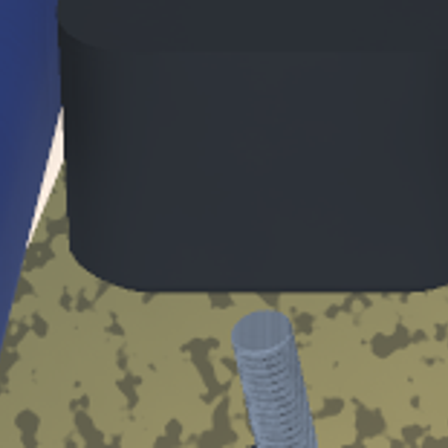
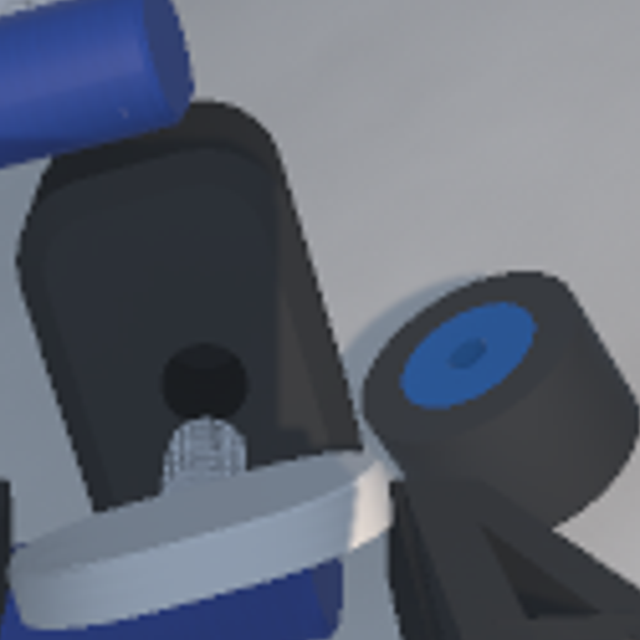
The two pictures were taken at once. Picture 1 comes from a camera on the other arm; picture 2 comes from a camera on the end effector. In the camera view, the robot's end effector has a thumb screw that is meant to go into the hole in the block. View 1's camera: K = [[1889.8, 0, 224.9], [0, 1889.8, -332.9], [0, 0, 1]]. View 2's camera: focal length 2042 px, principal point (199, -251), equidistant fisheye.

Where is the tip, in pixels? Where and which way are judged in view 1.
(261, 330)
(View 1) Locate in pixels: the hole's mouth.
(280, 223)
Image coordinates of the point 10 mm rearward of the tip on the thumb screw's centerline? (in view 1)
(279, 413)
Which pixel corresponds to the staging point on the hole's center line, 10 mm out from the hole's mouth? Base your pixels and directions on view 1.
(281, 313)
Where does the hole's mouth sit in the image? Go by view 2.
(204, 384)
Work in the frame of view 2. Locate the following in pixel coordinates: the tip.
(206, 454)
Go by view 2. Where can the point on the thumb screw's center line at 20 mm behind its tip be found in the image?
(202, 506)
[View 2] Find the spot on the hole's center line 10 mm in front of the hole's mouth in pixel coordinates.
(204, 424)
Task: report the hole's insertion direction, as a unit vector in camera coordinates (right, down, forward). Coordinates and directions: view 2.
[0.00, 0.00, 1.00]
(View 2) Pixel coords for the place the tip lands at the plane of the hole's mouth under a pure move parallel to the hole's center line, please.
(206, 407)
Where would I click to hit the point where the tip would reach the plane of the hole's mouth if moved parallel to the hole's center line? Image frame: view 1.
(260, 225)
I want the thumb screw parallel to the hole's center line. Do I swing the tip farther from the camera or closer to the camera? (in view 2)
closer
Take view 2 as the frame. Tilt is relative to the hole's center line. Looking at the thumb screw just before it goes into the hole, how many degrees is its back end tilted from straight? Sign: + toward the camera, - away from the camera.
+9.8°
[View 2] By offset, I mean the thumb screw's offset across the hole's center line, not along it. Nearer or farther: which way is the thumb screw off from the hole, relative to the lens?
Farther
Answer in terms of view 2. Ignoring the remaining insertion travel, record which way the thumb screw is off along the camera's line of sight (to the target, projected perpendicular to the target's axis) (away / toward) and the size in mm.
Away, 1.9 mm
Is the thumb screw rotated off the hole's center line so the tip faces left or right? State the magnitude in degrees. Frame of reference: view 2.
0.9° right
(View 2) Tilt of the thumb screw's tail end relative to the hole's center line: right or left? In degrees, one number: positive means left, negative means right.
0.9
